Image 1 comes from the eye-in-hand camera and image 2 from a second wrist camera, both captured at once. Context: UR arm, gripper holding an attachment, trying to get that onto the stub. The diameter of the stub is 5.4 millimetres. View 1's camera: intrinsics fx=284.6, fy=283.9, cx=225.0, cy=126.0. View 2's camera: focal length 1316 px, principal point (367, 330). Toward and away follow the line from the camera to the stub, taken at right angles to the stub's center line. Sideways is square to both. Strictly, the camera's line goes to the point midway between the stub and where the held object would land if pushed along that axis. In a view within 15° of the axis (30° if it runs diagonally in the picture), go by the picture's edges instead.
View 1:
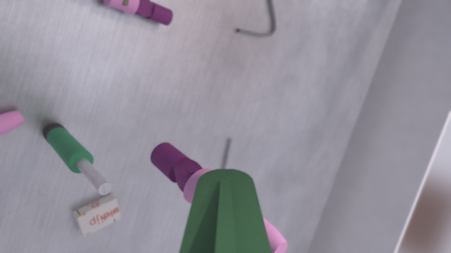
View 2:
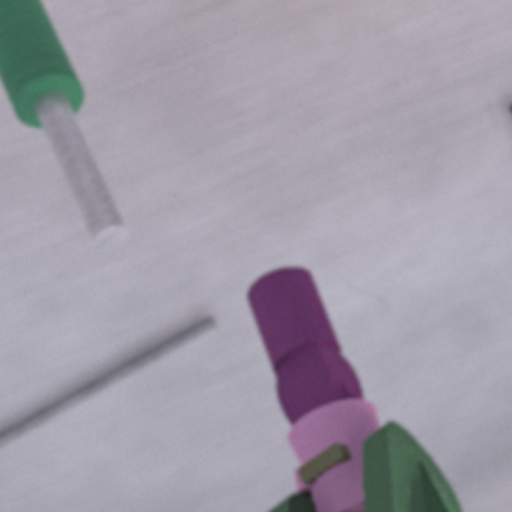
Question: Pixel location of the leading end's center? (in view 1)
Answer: (162, 154)
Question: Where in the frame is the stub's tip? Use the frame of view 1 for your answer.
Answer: (105, 188)
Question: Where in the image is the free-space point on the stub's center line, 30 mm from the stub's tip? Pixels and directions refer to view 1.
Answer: (140, 227)
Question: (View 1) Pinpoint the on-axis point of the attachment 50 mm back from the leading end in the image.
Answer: (250, 228)
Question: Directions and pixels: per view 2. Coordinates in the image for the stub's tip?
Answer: (111, 238)
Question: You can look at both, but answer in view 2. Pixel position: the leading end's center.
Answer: (279, 286)
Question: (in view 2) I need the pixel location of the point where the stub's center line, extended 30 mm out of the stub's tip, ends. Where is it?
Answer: (184, 396)
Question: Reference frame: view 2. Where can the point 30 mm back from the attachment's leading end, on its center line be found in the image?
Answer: (342, 452)
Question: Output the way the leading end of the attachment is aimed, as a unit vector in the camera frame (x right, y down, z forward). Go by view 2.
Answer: [-0.34, -0.81, 0.47]
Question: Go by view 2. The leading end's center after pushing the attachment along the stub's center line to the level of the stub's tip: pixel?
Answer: (252, 236)
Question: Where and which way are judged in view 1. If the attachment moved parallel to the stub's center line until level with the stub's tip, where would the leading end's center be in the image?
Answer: (149, 145)
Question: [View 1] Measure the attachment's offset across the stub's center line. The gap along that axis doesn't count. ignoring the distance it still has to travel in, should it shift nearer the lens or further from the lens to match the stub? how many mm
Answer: nearer the lens, 1.0 mm
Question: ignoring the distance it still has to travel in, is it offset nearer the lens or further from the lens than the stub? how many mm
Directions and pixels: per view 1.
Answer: further from the lens, 1.0 mm
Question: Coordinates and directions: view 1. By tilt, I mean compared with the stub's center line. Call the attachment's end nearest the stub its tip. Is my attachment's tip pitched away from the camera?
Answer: No.
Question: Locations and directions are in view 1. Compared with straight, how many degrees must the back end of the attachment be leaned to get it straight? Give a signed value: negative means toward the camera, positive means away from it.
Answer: -5°
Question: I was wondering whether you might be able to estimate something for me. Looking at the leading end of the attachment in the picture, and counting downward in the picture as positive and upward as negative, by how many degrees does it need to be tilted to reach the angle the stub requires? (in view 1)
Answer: +4°
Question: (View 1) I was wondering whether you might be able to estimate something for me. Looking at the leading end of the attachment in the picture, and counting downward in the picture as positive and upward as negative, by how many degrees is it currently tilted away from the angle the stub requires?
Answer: -4°
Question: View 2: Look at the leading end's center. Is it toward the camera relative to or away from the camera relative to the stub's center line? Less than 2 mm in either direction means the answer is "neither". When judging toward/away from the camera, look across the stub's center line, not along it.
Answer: away
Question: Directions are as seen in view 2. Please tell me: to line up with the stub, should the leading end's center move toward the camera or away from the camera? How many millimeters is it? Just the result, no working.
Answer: toward, 15.0 mm
